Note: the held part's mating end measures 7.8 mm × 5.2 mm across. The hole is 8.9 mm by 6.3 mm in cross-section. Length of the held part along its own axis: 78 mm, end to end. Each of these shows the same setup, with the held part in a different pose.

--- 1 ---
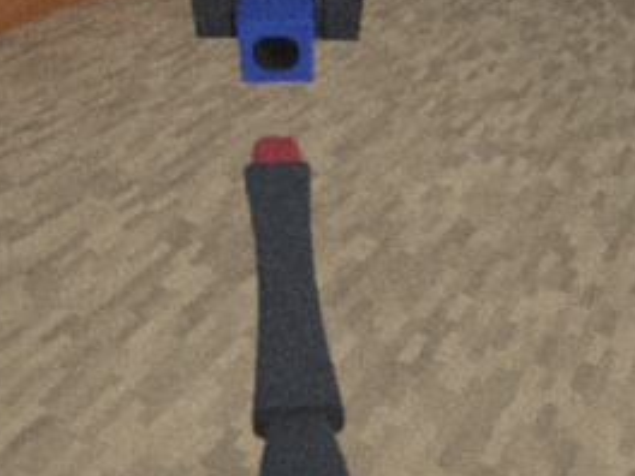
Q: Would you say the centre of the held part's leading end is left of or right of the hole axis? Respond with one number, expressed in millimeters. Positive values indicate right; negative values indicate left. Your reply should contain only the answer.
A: +1.3
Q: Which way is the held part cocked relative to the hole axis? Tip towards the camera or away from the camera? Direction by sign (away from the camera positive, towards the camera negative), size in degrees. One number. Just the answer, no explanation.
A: +1
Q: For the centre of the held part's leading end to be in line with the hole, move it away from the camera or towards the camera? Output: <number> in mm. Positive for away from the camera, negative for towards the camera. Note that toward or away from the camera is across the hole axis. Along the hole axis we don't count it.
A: -0.6
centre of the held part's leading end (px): (275, 150)
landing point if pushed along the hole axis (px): (283, 58)
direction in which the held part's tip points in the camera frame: [-0.08, -0.80, 0.60]

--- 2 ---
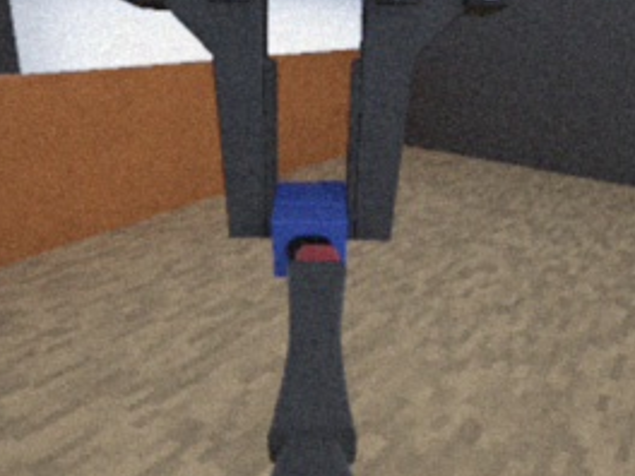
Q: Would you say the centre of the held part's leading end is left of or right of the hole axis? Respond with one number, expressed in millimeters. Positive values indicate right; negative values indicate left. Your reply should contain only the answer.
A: +1.5
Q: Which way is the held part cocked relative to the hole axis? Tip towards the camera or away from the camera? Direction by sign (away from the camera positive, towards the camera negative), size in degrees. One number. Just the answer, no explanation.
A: 0
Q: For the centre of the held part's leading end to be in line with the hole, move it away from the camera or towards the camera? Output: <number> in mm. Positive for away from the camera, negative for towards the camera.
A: 0.0
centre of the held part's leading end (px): (317, 257)
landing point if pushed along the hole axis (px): (317, 251)
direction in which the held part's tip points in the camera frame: [0.02, -0.59, 0.80]

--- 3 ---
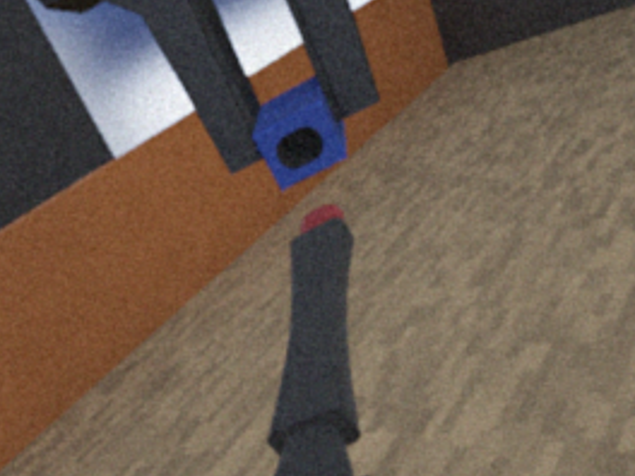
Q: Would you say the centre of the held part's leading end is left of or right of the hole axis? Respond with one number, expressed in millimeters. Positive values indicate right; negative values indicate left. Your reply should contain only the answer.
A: +4.7
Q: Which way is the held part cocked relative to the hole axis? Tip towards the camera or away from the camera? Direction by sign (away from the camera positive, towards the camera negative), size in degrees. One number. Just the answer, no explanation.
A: -4
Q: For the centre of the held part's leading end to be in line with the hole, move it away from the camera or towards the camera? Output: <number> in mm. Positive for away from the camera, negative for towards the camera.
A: -8.2
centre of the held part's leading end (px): (322, 220)
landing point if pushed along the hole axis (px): (323, 194)
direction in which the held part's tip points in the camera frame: [0.04, -0.67, 0.74]

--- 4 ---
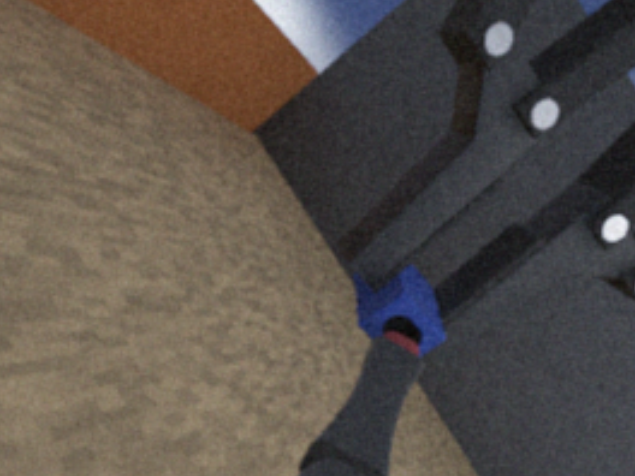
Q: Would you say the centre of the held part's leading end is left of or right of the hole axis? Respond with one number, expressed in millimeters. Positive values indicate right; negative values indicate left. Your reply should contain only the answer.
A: -1.0
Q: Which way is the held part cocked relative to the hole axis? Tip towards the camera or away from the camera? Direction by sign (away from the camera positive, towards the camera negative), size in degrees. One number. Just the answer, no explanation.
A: +17
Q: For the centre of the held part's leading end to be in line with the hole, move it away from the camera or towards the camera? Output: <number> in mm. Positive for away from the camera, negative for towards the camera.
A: -0.9
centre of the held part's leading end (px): (399, 348)
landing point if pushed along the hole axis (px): (397, 338)
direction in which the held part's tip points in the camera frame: [0.25, -0.36, 0.90]

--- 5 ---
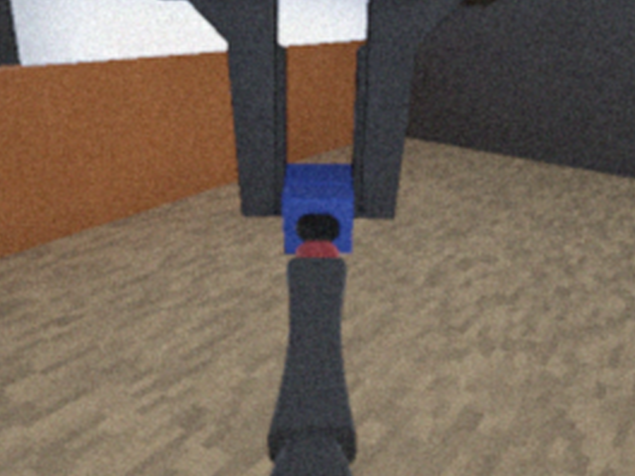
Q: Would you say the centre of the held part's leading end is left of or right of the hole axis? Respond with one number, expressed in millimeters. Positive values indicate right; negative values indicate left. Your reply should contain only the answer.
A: 0.0
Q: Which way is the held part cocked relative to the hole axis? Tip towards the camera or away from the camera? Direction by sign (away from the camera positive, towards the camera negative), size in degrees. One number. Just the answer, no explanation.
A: 0
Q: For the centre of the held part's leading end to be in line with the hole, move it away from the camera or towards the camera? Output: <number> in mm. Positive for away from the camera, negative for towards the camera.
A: 0.0
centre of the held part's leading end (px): (317, 254)
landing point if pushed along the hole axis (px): (317, 228)
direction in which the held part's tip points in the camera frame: [0.02, -0.60, 0.80]

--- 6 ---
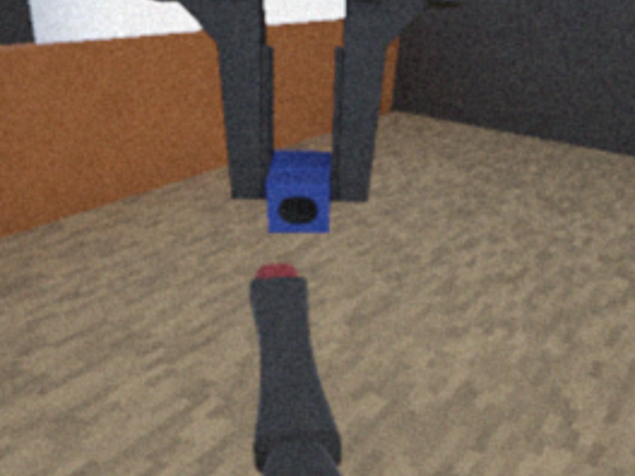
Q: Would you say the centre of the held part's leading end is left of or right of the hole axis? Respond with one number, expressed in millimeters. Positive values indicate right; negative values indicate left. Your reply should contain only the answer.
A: -2.1
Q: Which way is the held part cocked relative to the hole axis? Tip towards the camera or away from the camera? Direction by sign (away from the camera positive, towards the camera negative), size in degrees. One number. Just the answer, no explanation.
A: +6
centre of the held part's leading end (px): (276, 275)
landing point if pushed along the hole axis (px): (288, 210)
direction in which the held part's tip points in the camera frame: [-0.09, -0.55, 0.83]

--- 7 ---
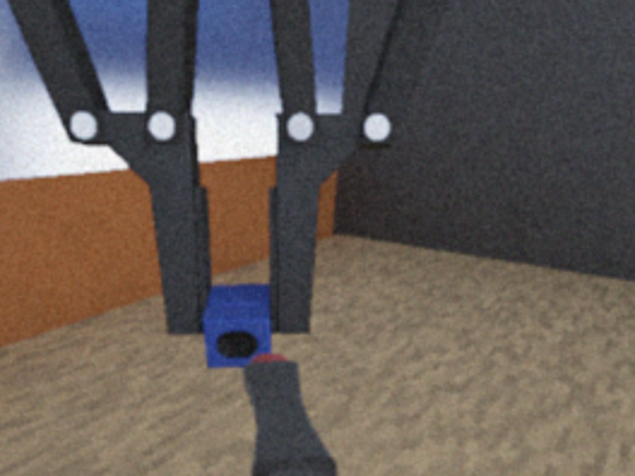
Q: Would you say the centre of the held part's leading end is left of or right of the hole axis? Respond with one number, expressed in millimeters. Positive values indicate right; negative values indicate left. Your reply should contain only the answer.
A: +6.8
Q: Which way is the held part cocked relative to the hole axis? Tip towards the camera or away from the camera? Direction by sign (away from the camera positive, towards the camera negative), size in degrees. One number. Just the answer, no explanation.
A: +11
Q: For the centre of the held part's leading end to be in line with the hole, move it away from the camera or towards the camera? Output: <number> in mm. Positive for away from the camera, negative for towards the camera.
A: +1.5
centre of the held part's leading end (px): (269, 366)
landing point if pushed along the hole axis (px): (270, 341)
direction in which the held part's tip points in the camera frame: [-0.11, -0.32, 0.94]

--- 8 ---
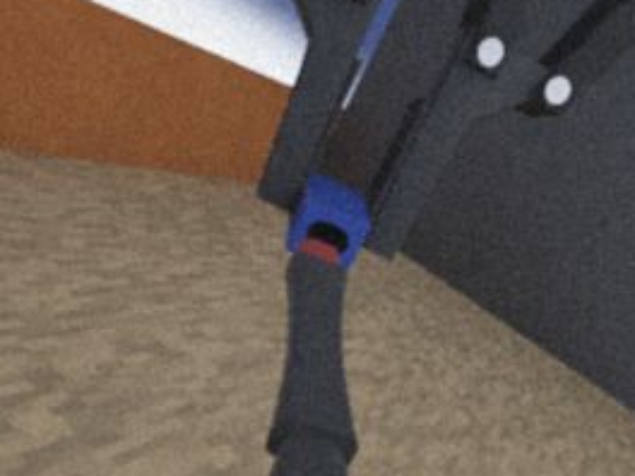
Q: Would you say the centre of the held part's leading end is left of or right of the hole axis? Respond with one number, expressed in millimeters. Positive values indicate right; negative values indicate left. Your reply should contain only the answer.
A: -2.0
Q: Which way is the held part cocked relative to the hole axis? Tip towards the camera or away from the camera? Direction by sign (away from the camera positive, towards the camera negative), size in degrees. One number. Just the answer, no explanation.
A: -4
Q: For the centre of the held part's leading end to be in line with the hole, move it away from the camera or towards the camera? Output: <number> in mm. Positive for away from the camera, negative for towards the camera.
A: +1.6
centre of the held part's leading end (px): (317, 254)
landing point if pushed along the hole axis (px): (317, 231)
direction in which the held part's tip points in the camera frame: [0.02, -0.60, 0.80]
